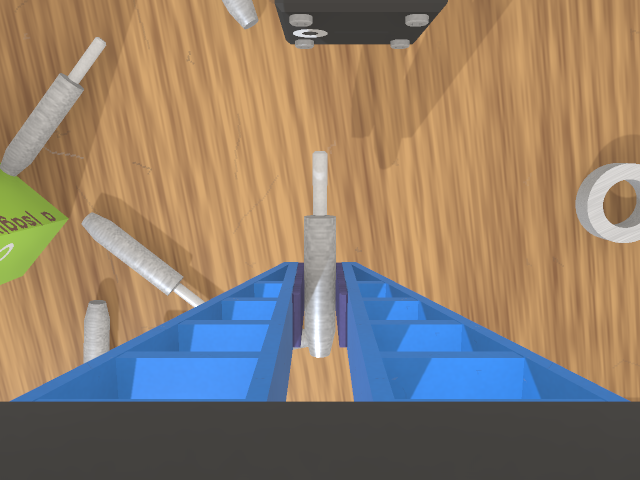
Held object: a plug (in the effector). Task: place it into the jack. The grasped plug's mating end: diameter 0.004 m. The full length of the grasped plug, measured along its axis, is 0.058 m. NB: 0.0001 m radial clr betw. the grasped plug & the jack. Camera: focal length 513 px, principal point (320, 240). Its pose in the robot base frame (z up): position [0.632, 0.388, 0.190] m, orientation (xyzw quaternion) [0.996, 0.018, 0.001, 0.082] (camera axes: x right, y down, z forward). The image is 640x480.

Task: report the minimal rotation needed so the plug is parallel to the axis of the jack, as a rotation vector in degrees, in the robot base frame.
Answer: [0, 0, 0]
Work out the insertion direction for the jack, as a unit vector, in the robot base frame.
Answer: [-0.04, 1.00, 0.00]
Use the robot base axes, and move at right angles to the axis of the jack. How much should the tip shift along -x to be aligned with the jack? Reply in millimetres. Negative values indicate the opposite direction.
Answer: 3
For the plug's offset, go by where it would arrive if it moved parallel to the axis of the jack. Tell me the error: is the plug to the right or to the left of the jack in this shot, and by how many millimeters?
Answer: To the right, 3 millimeters
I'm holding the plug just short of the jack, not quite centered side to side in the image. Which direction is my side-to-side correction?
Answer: Leftward.
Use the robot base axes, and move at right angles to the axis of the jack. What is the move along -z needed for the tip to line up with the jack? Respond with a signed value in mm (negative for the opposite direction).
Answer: -3
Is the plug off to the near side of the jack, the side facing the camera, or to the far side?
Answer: far
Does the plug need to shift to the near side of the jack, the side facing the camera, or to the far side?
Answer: near
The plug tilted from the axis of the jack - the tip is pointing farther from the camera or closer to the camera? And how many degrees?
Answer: 0.0 deg
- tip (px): (319, 151)
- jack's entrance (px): (310, 33)
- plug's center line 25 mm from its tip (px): (319, 241)
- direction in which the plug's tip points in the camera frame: [0.00, -0.99, -0.16]
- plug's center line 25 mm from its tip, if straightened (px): (319, 241)
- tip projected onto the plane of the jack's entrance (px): (319, 36)
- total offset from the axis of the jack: 4 mm
